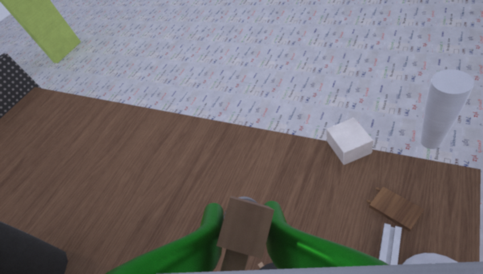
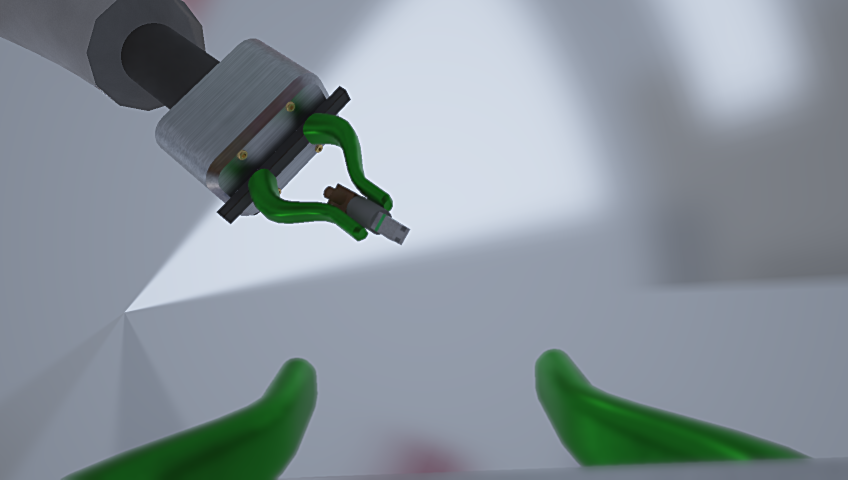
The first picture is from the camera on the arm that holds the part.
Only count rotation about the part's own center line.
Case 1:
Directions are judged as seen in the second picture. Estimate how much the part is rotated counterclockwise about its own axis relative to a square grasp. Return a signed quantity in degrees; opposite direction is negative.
17

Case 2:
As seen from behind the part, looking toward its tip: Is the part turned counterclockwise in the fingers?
No

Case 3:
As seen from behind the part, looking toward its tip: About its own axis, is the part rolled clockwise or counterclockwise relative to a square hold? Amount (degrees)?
Clockwise, 17°

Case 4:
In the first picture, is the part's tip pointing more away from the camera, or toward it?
Away

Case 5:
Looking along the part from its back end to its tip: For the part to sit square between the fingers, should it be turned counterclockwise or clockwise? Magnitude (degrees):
Counterclockwise, 17°
